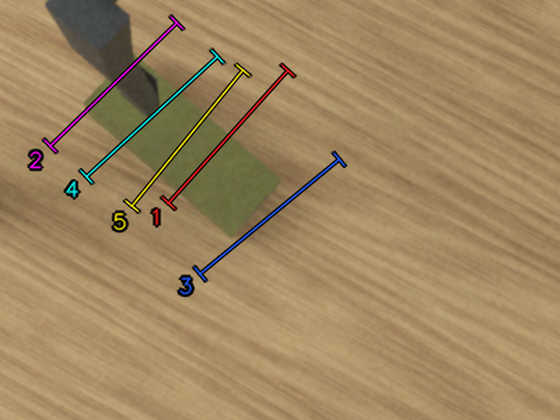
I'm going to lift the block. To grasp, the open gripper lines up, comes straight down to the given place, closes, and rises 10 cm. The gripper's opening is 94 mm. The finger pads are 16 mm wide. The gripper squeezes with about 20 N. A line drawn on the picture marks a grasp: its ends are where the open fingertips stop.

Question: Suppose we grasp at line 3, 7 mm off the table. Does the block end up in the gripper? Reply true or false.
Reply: false
